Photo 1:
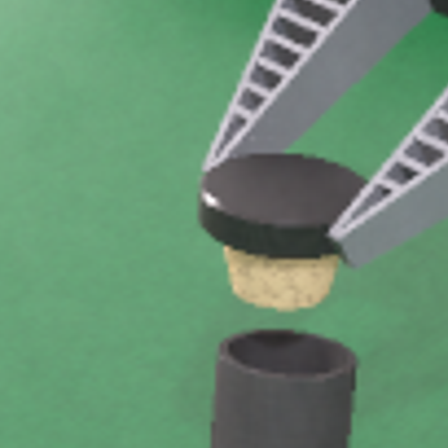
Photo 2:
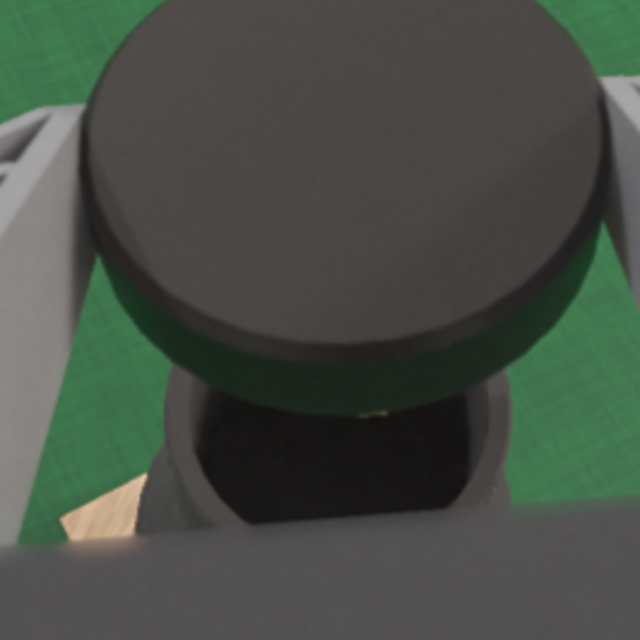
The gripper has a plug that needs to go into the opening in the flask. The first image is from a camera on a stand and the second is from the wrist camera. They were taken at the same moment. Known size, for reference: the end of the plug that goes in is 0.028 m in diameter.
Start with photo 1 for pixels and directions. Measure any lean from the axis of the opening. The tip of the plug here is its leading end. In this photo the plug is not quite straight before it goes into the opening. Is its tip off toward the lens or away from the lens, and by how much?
Away from the lens, 7.4°
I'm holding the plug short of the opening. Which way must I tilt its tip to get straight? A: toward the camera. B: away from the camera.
A
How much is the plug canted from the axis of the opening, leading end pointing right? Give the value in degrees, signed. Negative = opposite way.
1.5
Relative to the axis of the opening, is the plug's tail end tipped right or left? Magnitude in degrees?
1.5° left
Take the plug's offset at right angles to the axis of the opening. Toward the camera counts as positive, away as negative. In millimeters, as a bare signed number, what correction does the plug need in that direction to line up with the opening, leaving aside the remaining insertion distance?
-1.4
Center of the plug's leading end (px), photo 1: (280, 287)
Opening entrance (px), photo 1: (287, 353)
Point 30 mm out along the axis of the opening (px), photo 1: (298, 229)
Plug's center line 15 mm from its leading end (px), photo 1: (284, 227)
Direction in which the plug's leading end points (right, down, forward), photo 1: [-0.08, 0.84, 0.54]
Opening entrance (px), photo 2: (341, 404)
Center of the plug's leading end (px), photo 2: (358, 300)
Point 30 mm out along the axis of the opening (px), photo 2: (356, 262)
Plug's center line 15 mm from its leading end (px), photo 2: (352, 201)
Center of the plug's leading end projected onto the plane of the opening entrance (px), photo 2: (350, 373)
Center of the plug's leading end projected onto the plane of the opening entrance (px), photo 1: (275, 354)
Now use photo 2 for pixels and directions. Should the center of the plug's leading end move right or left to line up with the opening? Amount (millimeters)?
0.5 mm left
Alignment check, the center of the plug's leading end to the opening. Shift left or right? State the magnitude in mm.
0.5 mm left
